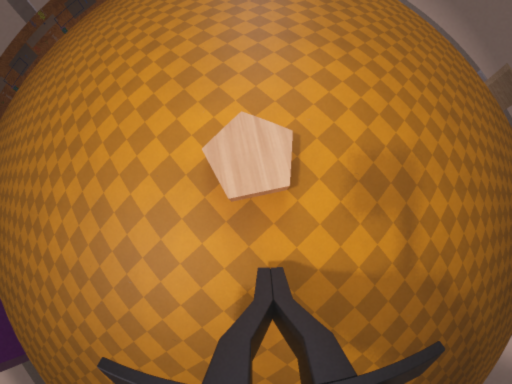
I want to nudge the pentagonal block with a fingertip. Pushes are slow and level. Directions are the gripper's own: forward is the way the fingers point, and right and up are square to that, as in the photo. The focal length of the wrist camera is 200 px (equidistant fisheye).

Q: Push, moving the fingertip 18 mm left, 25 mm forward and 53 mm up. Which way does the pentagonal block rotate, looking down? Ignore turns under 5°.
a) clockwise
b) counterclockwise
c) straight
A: a

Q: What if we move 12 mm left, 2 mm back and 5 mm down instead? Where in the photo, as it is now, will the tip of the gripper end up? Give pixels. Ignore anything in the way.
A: (250, 286)

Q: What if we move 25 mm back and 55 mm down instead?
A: (269, 356)

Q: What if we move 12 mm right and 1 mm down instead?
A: (289, 279)

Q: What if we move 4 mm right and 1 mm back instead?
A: (276, 279)
